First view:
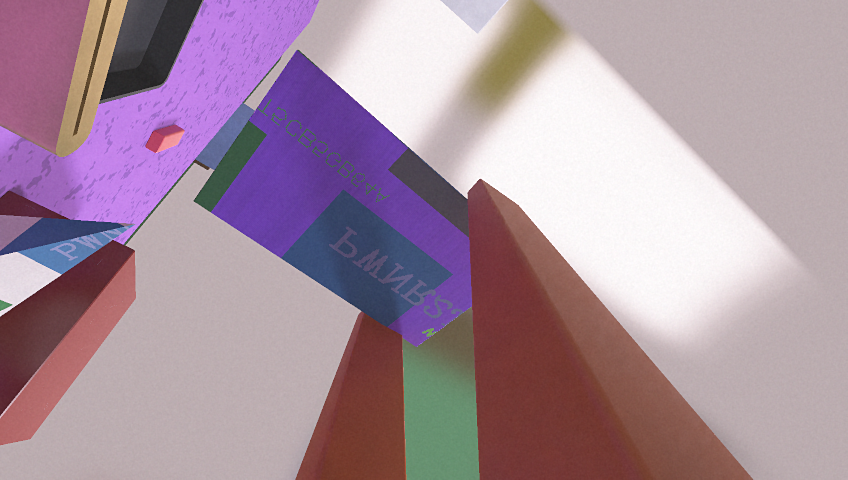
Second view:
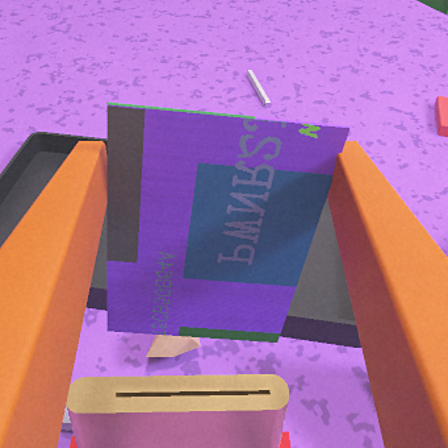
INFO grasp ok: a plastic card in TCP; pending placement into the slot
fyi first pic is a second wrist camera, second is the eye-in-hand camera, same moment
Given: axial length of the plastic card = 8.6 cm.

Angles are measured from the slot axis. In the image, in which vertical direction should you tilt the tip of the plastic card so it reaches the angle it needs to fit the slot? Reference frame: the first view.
Down
